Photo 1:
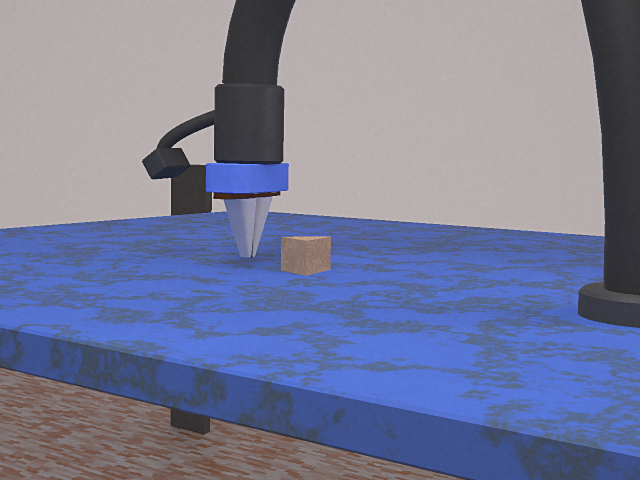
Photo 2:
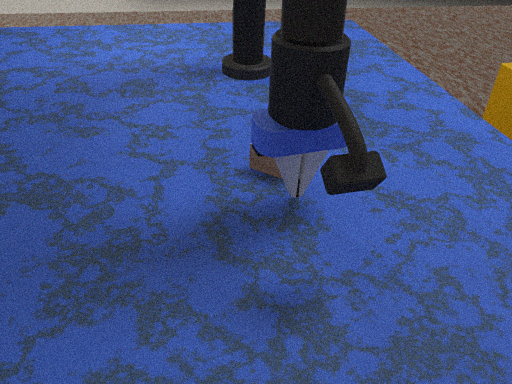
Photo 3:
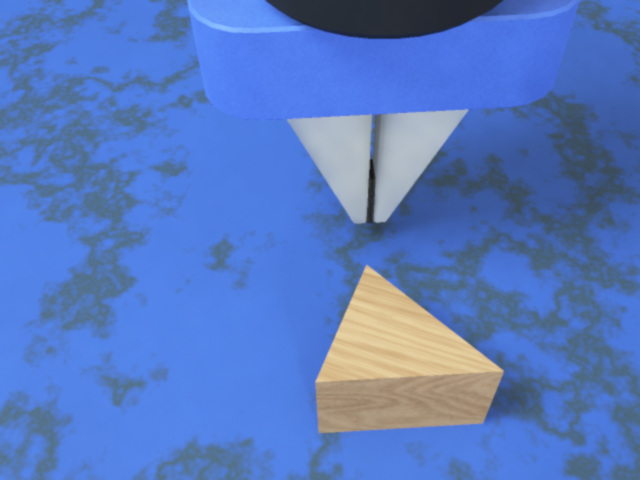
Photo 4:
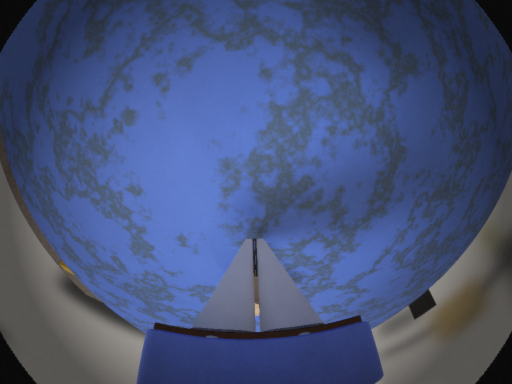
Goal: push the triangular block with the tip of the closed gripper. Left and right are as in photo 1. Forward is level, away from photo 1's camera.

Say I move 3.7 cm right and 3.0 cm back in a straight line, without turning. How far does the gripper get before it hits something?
About 3.6 cm
